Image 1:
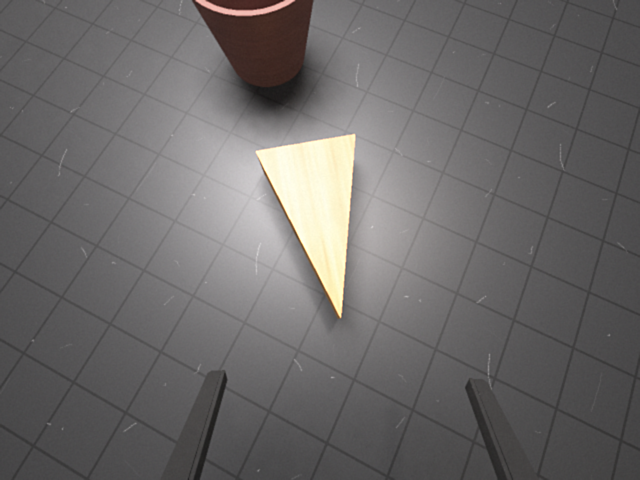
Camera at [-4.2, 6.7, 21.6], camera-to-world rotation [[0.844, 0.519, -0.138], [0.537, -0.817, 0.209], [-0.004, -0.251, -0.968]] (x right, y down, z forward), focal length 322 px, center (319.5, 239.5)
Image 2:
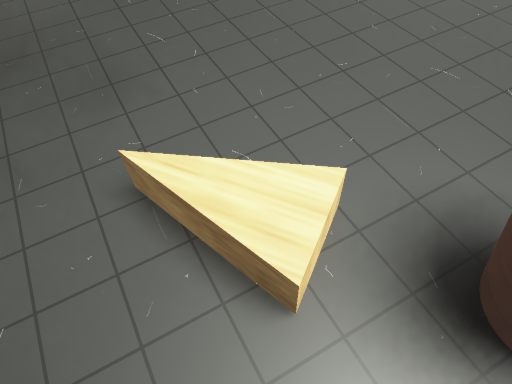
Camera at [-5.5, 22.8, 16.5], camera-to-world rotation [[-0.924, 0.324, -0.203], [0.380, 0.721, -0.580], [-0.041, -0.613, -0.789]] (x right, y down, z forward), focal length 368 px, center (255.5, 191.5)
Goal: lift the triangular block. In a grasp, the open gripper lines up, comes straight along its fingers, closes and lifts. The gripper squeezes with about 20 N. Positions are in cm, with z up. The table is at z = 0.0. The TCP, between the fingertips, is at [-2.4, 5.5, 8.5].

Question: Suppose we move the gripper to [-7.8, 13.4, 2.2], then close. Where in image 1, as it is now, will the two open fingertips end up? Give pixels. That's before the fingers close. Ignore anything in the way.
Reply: [259, 198] and [401, 202]

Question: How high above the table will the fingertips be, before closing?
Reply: 2.2 cm

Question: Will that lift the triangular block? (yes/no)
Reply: yes
